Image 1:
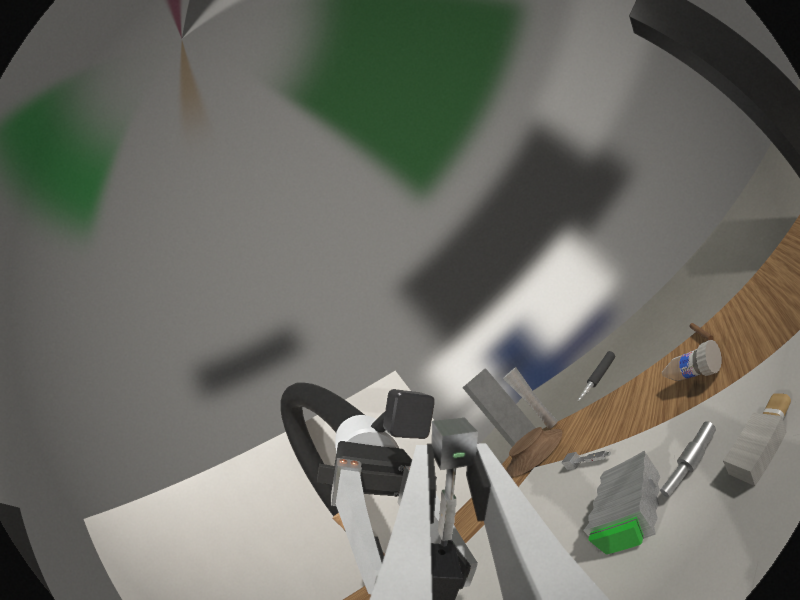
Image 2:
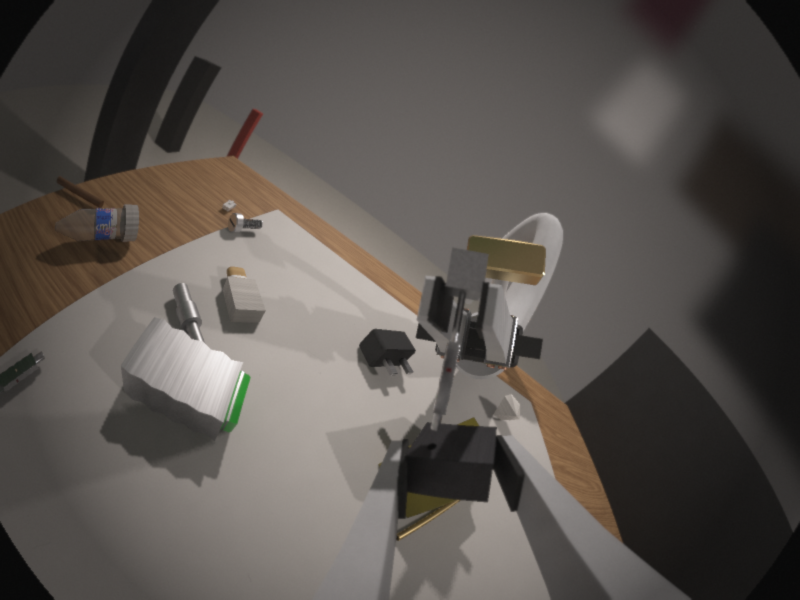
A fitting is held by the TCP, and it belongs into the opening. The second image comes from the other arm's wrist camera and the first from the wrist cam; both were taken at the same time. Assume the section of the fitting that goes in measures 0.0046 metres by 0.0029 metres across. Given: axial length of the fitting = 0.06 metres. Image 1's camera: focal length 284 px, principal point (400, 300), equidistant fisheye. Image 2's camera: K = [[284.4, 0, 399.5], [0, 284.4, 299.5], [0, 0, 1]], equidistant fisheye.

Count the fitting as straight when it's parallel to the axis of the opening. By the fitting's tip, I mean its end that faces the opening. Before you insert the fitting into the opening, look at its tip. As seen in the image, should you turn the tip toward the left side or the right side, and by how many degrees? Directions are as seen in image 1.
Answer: The left side, 5 degrees
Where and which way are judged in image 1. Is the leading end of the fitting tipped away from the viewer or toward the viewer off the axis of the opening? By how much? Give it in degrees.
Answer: Away, 16 degrees
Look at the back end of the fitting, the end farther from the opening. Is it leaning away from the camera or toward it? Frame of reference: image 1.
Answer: Toward it
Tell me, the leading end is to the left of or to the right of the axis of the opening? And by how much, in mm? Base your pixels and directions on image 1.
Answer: Left, 0.3 mm
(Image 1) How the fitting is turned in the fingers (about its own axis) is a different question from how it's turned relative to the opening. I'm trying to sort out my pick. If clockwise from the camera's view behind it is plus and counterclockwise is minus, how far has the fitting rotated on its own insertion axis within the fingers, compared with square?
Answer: -12°
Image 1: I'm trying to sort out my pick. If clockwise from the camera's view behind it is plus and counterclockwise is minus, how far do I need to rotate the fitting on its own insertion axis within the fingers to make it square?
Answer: 12°
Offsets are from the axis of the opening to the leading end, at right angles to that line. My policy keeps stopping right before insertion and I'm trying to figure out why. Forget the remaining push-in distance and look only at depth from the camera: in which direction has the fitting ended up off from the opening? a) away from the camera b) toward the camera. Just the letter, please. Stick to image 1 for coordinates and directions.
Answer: b
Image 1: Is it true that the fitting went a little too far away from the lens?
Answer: No
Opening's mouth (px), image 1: (441, 552)
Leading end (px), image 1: (443, 543)
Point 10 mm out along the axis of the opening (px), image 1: (446, 535)
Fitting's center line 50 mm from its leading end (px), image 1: (452, 451)
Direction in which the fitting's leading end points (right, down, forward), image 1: [0.00, 1.00, -0.01]
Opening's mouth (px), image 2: (431, 446)
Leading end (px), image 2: (435, 428)
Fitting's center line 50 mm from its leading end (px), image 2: (464, 284)
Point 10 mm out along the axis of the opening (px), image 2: (432, 420)
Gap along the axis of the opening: 6.3 mm
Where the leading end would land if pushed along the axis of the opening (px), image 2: (434, 444)
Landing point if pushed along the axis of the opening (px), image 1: (440, 553)
